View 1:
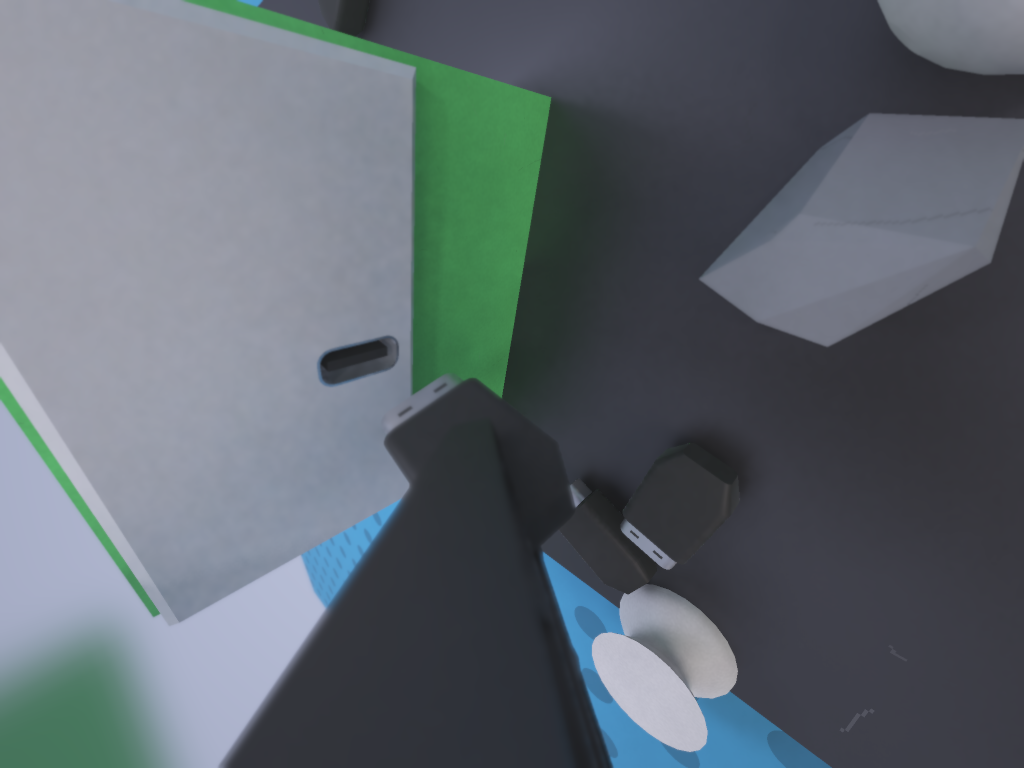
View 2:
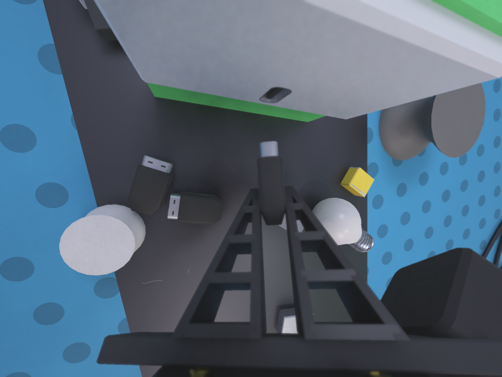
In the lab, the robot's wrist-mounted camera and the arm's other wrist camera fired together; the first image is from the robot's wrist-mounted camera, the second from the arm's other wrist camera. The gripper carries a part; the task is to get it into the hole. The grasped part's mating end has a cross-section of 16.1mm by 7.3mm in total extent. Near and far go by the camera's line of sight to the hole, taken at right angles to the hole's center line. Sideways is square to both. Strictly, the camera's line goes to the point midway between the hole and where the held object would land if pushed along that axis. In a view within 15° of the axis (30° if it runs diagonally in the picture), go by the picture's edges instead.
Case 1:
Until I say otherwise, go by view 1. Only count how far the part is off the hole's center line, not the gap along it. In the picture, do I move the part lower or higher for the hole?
Move it lower in the picture.

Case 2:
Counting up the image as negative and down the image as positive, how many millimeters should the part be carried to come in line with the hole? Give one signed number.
+1.3 mm

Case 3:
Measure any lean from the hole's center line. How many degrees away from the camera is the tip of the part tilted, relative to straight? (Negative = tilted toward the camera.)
10°

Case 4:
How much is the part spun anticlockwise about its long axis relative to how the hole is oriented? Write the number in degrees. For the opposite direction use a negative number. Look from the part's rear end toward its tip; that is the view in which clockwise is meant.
23

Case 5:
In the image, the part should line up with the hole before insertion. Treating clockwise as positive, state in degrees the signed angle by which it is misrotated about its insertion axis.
-23°

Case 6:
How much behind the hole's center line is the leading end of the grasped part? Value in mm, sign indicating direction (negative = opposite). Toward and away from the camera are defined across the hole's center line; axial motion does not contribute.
1.1
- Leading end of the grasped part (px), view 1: (424, 406)
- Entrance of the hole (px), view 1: (361, 360)
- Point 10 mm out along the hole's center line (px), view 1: (386, 383)
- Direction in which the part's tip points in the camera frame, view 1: [-0.59, -0.43, 0.68]
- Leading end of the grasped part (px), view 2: (268, 145)
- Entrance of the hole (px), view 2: (274, 95)
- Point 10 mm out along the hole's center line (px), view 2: (272, 121)
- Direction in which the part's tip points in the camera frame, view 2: [-0.07, -1.00, 0.01]
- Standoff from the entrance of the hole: 19.8 mm
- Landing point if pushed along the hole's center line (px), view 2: (272, 97)
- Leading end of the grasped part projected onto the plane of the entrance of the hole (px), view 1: (369, 358)

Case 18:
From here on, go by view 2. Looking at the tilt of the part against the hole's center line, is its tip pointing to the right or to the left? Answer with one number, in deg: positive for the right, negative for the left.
-9

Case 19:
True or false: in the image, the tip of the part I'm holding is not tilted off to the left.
False
